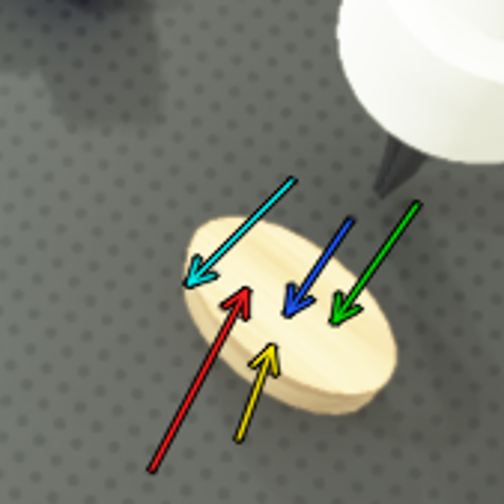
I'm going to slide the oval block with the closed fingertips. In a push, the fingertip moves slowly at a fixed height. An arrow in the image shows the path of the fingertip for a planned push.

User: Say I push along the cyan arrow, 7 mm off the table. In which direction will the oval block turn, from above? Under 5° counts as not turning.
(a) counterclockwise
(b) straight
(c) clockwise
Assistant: a
